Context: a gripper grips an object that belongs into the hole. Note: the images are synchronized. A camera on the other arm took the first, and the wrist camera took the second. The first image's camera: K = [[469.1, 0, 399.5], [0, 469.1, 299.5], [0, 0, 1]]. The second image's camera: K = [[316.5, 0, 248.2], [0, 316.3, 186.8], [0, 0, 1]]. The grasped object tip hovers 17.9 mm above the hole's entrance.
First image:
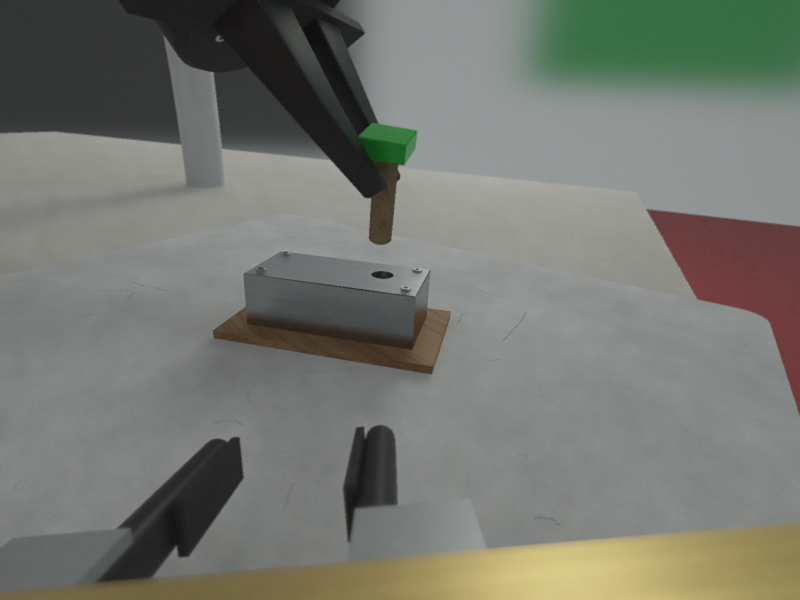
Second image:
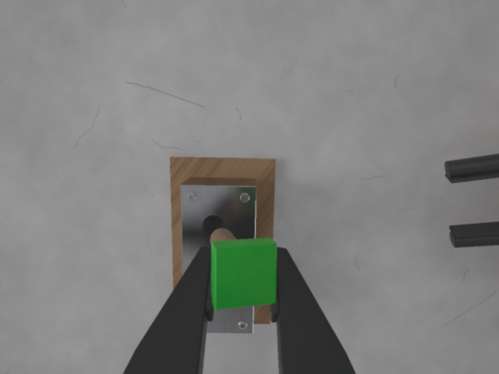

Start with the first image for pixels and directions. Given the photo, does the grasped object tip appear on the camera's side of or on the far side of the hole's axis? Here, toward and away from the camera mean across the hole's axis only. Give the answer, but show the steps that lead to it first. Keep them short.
The first image: tip at (379, 239), hole at (382, 274)
The second image: tip at (221, 239), hole at (213, 225)
Let g be the gap along the axis, d the offset away from the first image's camera, and s the offset to the right in the first image
s ≈ -1.7 mm
In the first image it looks 15.1 mm out along the axis: 0.94 g + 0.34 d = 15.1
In the second image it looks 5.2 mm across the axis (right is positive): -0.83 d - 0.56 s = 5.2
Solving: g = 17.9 mm, d = -5.1 mm
=> camera's side
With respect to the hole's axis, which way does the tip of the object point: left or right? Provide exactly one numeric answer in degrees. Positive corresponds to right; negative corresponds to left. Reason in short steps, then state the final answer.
Tip at (379, 239)
30 mm back along its center line: (385, 173)
If it were straight, that would be at (382, 167)
The difference has a component of 2.7 px right
At about 2.51 px/mm, that's 2.7 / 2.51 = 1.1 mm
Its back end leans asin(1.1 / 30) = 2° that way, so its tip points left
=> -2
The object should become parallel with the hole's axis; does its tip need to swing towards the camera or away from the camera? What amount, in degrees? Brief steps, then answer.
If it were straight, the object would be seen about 74° from end-on
It's seen about 60° from end-on
Its back end leans 74 - 60 = 14° towards the camera, so its tip points away from the camera
=> towards, 14°
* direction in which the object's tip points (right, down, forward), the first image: [-0.09, 0.79, 0.61]
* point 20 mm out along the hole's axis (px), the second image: (208, 239)
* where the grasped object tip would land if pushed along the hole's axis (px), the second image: (224, 226)
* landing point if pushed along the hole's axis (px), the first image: (378, 278)
